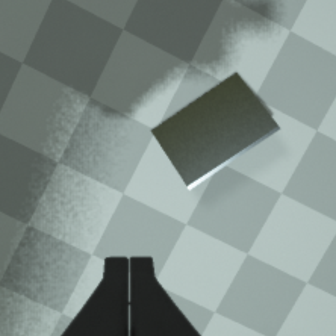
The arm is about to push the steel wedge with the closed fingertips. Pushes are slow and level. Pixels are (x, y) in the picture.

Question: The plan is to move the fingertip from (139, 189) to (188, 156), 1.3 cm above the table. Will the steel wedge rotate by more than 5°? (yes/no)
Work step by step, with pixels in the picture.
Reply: In the picture, it goes mostly right.
The center of mass is at (216, 135).
The push's line passes through the center of mass.
Pushing right, through the center of mass, slides it with almost no turn.
Answer: no
